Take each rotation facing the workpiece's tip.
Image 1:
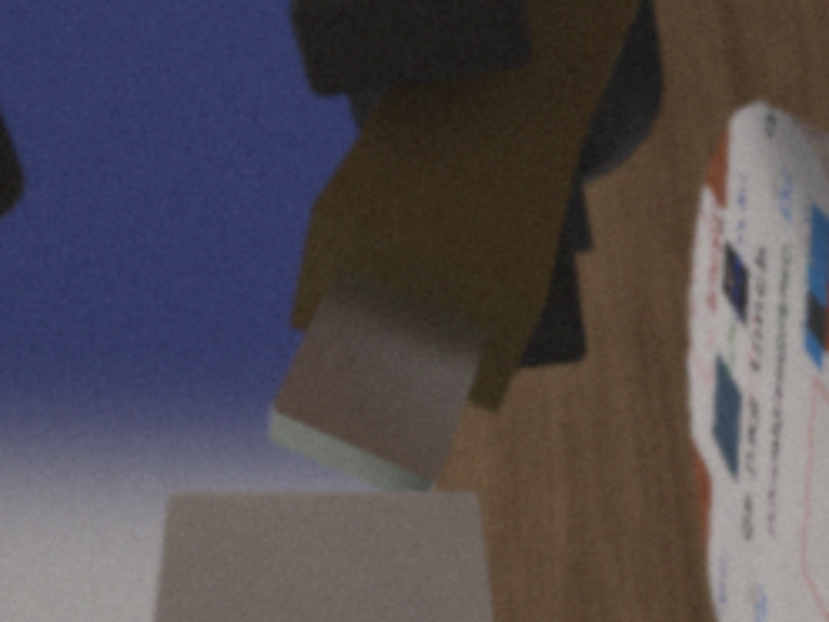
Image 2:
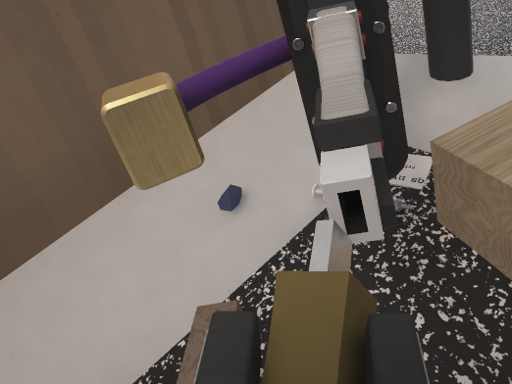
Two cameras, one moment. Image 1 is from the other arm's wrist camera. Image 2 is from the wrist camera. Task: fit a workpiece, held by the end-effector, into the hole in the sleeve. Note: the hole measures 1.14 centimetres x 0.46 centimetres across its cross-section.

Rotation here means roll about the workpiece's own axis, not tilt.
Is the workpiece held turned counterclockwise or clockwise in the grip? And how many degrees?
Clockwise, 25 deg
